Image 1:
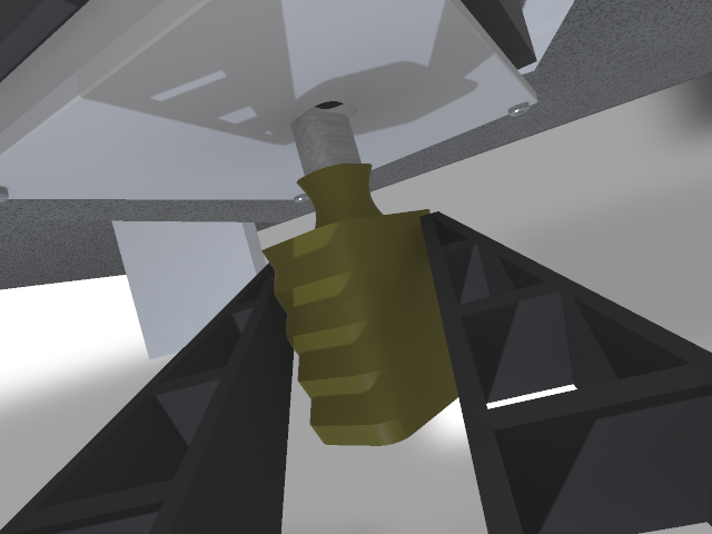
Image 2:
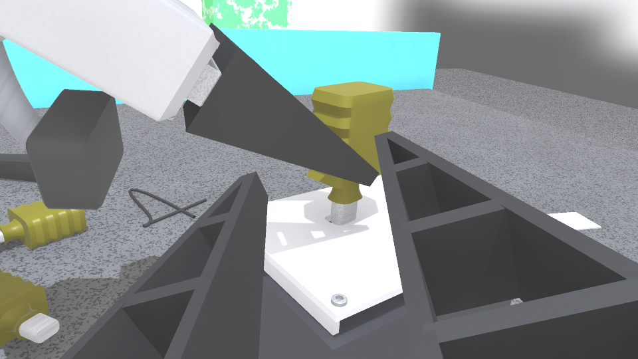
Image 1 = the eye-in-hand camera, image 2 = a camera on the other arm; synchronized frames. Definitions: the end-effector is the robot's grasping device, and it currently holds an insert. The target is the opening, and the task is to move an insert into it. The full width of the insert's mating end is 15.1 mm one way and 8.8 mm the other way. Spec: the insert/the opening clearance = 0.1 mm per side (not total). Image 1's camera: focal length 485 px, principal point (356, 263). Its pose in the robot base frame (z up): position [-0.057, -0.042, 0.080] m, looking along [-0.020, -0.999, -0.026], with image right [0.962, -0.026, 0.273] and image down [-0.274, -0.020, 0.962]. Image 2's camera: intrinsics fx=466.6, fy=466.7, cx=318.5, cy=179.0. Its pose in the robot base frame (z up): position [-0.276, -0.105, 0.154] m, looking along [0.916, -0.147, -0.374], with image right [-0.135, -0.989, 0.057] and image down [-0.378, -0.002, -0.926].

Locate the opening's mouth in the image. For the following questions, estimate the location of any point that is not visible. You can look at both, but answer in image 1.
(331, 113)
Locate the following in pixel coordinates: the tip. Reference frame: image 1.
(319, 119)
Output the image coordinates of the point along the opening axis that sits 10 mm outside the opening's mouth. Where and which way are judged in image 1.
(343, 154)
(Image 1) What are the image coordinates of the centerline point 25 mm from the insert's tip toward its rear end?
(348, 222)
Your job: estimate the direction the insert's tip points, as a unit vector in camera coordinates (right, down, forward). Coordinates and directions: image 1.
[-0.27, -0.96, 0.03]
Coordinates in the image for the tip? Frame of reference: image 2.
(343, 219)
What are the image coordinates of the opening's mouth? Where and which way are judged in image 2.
(338, 217)
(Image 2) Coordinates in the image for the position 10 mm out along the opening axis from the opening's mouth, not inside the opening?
(340, 200)
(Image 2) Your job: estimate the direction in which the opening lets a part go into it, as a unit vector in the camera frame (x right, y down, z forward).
[-0.06, 0.93, 0.37]
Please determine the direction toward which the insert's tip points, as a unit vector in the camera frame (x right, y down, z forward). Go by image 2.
[-0.06, 0.93, 0.37]
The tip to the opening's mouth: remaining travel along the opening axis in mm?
0.1 mm
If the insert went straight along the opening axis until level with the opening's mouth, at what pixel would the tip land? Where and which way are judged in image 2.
(343, 220)
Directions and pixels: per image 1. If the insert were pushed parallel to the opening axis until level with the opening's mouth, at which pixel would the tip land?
(319, 119)
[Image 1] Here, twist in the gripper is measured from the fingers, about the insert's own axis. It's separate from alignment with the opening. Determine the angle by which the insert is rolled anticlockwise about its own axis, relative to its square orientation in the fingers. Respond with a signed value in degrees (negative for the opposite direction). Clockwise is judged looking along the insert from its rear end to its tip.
30
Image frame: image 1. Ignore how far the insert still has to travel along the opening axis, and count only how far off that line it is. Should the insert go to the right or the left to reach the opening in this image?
The right
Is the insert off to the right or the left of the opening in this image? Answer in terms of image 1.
The left
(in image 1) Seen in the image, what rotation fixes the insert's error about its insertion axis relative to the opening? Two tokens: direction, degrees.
clockwise 10
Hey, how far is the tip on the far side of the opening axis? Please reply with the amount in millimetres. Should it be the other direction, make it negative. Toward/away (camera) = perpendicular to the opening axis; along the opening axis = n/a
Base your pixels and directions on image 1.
1.9
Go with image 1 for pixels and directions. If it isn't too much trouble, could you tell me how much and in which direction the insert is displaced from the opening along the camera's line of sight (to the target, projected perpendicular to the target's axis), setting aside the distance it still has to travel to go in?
1.9 mm away from the camera
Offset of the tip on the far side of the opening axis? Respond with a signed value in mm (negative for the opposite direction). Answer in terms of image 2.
-2.6
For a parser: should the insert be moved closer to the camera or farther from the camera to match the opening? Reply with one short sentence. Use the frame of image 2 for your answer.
It should be moved farther from the camera.
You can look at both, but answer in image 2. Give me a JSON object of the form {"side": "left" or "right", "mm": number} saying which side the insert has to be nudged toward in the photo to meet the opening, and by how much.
{"side": "left", "mm": 2.5}
